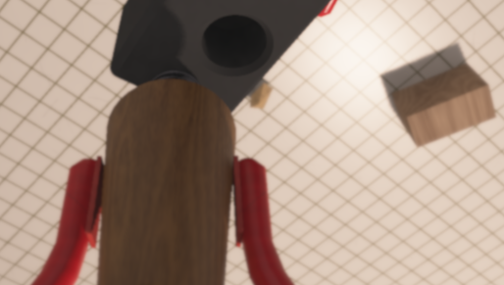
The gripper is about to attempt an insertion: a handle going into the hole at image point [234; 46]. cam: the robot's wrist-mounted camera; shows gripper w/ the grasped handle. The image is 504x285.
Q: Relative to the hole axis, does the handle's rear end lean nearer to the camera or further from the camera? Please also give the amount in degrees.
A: 11.0° nearer
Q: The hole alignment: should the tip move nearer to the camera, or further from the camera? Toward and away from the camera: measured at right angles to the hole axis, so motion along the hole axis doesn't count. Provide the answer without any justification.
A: nearer
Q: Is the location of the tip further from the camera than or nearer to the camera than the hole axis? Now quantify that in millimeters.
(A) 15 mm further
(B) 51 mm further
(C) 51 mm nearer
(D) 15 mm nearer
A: A
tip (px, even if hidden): [174, 93]
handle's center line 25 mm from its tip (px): [170, 147]
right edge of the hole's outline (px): [267, 45]
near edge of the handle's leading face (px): [173, 70]
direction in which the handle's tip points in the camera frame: [-0.02, -0.45, 0.89]
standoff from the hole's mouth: 2 mm
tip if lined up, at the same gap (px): [234, 49]
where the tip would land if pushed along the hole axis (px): [174, 90]
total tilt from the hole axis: 11.1°
